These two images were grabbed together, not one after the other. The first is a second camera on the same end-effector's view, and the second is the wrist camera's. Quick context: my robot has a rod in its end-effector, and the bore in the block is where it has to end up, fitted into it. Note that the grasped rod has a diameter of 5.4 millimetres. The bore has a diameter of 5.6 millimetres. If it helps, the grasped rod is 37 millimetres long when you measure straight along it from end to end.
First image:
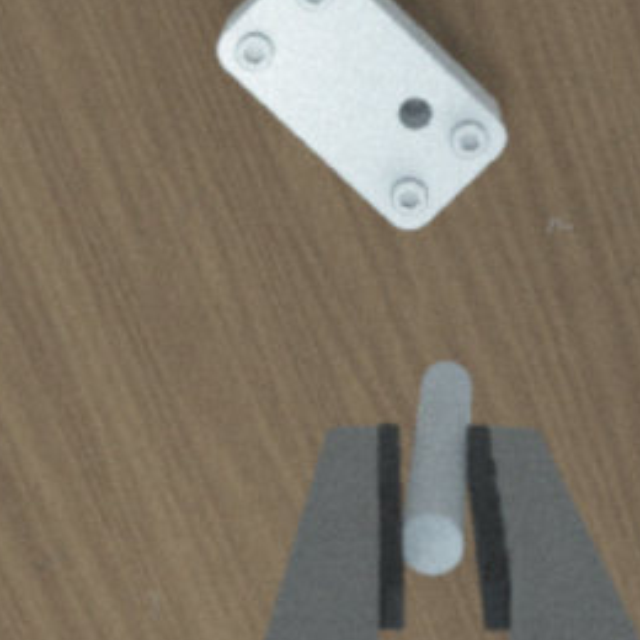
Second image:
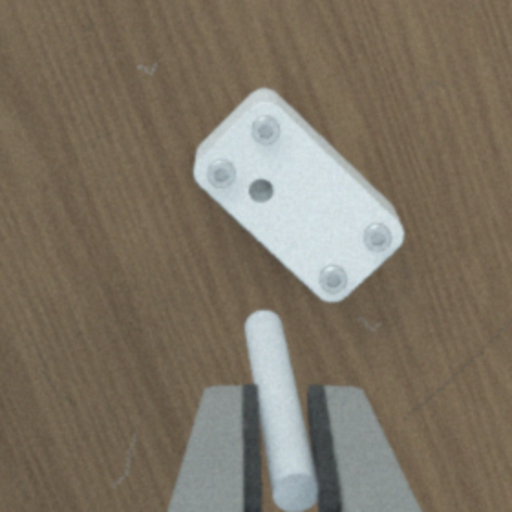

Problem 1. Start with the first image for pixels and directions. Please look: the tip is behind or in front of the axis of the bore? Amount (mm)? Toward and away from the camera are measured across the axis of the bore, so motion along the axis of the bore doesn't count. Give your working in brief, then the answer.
The first image: tip at [446, 384], bore at [415, 113]
The second image: tip at [263, 326], bore at [261, 190]
Let g be the gap along the axis, d the offset away from the first image's camera, and s the offset to the right in the first image
s ≈ 0.7 mm
In the first image it looks 29.8 mm out along the axis: 0.29 g + 0.96 d = 29.8
In the second image it looks 19.8 mm out along the axis: 0.3 g - 0.95 d + 0.03 s = 19.8
Solving: g = 83.9 mm, d = 5.7 mm
Final answer: behind, 5.7 mm

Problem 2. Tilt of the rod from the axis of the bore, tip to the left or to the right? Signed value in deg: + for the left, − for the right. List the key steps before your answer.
Tip at [446, 384]
30 mm back along its center line: [435, 507]
If it were straight, that would be at [462, 540]
The difference has a component of 23.8 px to the left
At about 11.12 px/mm, that's 23.8 / 11.12 = 2.1 mm
Its tail end leans asin(2.1 / 30) = 4° that way, so its tip points to the right
Final answer: -4

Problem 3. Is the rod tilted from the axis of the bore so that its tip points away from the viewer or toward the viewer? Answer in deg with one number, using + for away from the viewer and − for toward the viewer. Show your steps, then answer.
If it were straight, the rod would be seen about 27° from end-on
It's seen about 21° from end-on
Its tail end leans 27 - 21 = 6° toward the viewer, so its tip points away from the viewer
Final answer: +6

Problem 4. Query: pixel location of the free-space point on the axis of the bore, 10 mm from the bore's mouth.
[417, 132]

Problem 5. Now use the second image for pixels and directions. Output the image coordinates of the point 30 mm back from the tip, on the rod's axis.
[288, 454]

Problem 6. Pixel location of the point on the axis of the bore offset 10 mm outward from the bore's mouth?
[262, 205]

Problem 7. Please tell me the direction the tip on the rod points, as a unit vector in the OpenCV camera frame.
[-0.10, -0.32, 0.94]

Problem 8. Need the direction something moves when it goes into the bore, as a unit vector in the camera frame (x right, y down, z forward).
[-0.01, -0.22, 0.98]

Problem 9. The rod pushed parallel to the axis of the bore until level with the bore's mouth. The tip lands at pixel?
[255, 166]

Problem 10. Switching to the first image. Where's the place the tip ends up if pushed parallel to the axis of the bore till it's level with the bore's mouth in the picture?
[422, 146]

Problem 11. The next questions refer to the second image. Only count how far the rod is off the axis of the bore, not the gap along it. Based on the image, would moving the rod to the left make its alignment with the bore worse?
Yes

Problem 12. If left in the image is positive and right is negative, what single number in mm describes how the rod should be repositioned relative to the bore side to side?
-0.9 mm
